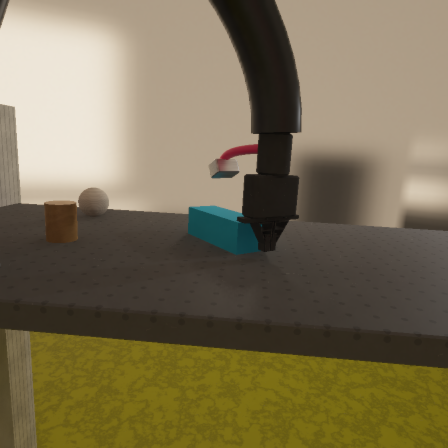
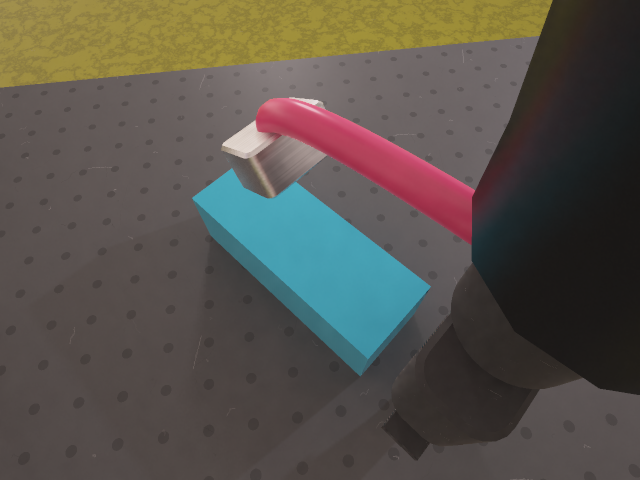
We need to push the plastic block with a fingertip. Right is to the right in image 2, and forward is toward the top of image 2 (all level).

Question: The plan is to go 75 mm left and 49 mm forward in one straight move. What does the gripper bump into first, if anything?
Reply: The plastic block
